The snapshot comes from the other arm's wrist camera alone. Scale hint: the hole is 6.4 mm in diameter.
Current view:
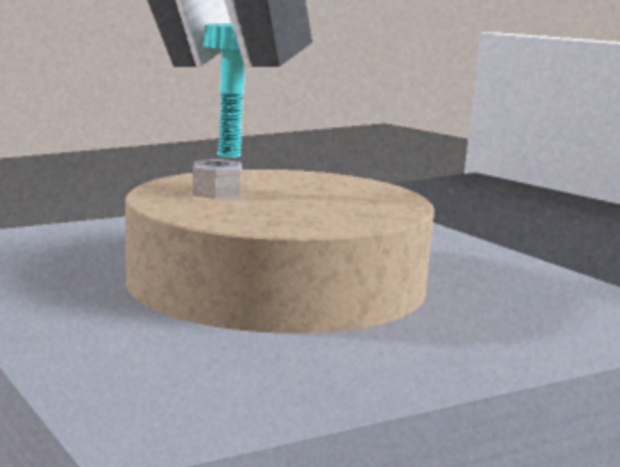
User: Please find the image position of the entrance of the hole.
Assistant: (217, 163)
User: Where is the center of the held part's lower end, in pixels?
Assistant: (229, 154)
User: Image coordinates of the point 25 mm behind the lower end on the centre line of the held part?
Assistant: (233, 50)
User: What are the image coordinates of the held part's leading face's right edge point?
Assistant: (240, 155)
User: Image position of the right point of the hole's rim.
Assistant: (229, 163)
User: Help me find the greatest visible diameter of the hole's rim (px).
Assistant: 25 px
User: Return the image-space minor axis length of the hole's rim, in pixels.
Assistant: 5 px
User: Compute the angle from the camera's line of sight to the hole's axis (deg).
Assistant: 79.5°
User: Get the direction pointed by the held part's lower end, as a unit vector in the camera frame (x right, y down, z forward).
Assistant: [-0.04, 0.93, 0.37]
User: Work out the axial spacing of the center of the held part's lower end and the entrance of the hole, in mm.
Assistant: 2.2 mm
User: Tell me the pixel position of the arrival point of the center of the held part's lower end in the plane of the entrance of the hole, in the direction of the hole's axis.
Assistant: (228, 163)
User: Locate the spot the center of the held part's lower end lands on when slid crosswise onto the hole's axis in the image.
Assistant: (217, 154)
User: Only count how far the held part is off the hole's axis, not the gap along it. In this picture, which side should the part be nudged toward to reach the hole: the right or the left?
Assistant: It should be nudged toward the left.
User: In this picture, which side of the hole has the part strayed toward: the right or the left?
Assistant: It has strayed toward the right.
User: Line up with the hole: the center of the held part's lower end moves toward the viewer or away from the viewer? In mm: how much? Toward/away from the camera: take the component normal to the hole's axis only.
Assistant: Can't tell exactly from this view: somewhere between 6.0 mm toward and 5.0 mm away. A closer look or another angle would help.
